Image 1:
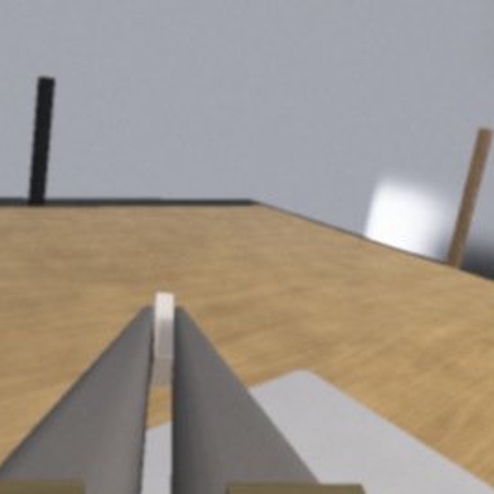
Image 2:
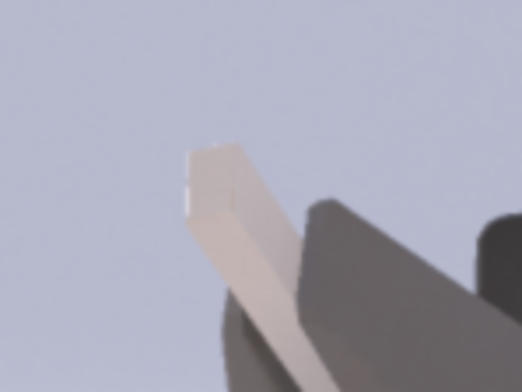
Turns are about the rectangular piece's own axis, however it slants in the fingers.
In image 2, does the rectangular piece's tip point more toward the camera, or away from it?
toward
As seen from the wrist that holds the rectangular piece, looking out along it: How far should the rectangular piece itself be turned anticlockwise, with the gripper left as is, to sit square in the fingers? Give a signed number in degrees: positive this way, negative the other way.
5
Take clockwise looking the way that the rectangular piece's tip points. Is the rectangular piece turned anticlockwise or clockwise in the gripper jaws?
clockwise
